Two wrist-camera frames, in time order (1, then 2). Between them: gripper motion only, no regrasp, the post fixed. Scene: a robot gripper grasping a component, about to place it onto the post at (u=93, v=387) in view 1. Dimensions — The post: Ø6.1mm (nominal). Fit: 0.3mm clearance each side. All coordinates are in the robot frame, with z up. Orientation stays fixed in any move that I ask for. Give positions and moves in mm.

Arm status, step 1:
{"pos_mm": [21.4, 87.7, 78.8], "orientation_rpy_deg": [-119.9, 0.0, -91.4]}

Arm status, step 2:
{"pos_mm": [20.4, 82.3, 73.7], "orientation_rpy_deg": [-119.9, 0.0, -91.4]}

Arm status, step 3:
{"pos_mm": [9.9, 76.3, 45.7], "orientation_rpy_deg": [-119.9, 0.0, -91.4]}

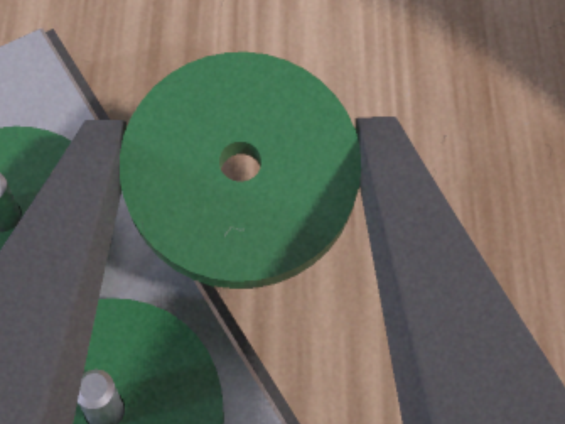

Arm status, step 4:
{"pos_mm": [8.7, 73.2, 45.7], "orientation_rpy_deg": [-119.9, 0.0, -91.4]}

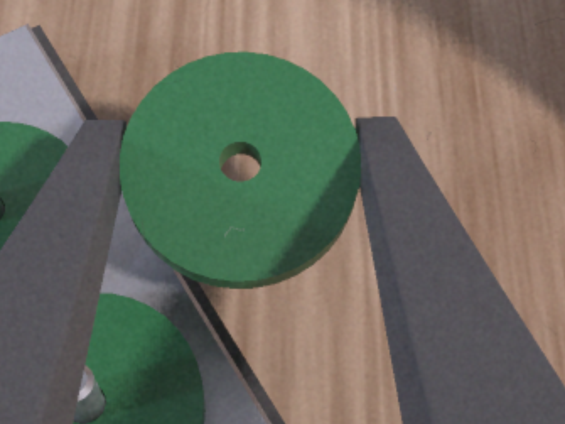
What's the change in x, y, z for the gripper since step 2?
[-11.7, -9.1, -28.0]
